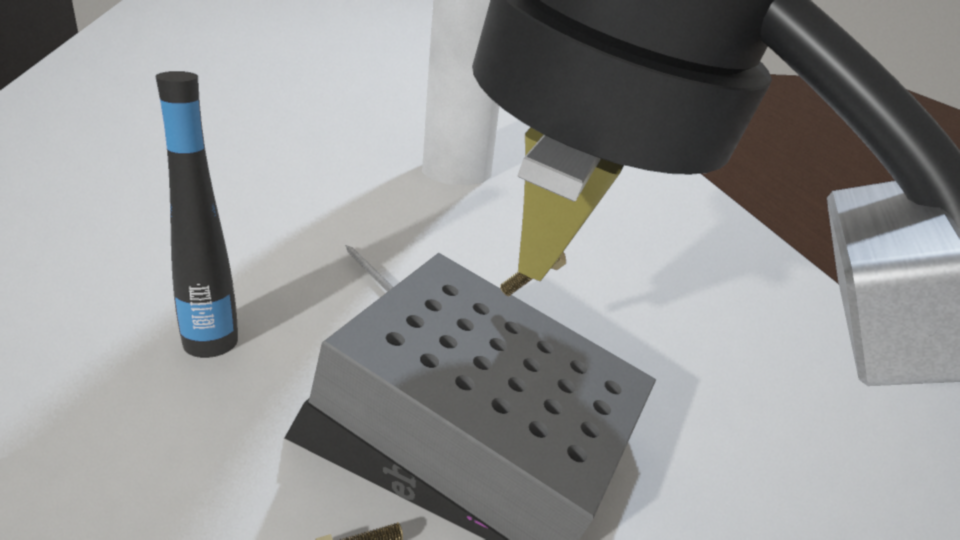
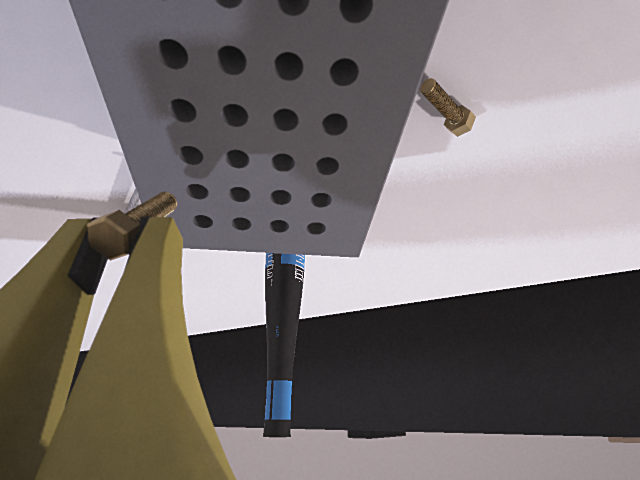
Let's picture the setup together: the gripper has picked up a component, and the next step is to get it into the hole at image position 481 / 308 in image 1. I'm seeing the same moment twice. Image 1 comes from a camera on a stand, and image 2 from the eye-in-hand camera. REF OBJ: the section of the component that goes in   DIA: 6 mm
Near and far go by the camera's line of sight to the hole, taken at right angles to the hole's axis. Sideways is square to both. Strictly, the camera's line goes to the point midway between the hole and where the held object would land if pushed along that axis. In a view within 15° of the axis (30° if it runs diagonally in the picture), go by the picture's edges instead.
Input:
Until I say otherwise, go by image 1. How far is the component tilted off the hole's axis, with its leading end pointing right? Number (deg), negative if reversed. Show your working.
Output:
Leading end at [504, 290]
10 mm back along its center line: [524, 275]
If it were straight, that would be at [513, 269]
The difference has a component of 12.9 px right
At about 2.71 px/mm, that's 12.9 / 2.71 = 4.8 mm
Its rear end leans asin(4.8 / 10) = 29° that way, so its leading end points left
=> -29
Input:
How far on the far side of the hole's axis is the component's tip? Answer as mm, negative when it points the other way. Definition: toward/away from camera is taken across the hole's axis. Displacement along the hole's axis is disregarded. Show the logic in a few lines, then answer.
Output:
Image 1: leading end at [504, 290], hole at [481, 308]
Image 2: leading end at [167, 201], hole at [197, 191]
Let g be the gap along the axis, d the offset away from image 1's camera, and s the offset to the right in image 1
s ≈ 5.7 mm
In image 1 it looks 9.8 mm out along the axis: 0.79 g + 0.61 d - 0.01 s = 9.8
In image 2 it looks -7.0 mm across the axis (right is positive): -0.87 d - 0.5 s = -7.0
Solving: g = 8.8 mm, d = 4.8 mm
=> 4.8
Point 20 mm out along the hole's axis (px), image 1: [497, 268]
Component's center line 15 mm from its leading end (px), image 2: [136, 221]
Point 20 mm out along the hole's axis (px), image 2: [184, 244]
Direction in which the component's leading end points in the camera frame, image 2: [0.15, -0.41, 0.90]
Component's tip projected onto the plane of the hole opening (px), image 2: [174, 179]
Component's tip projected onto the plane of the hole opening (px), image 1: [497, 307]
